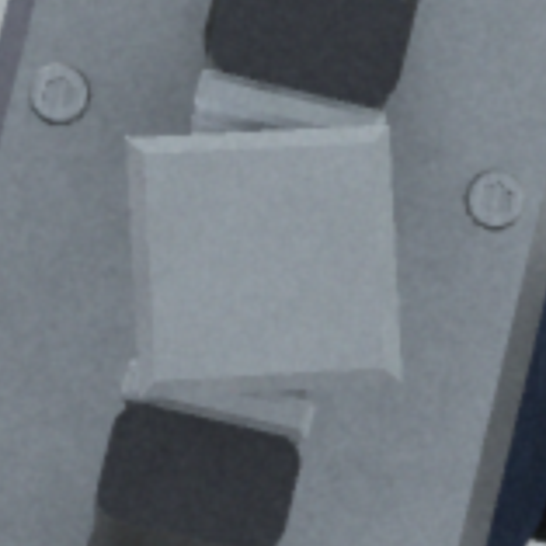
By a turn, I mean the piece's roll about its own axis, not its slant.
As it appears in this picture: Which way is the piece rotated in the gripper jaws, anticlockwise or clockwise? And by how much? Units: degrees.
anticlockwise, 17 deg
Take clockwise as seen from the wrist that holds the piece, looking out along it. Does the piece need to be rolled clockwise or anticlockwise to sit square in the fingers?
anticlockwise
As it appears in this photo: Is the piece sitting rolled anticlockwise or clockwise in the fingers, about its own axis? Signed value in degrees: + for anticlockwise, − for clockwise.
17
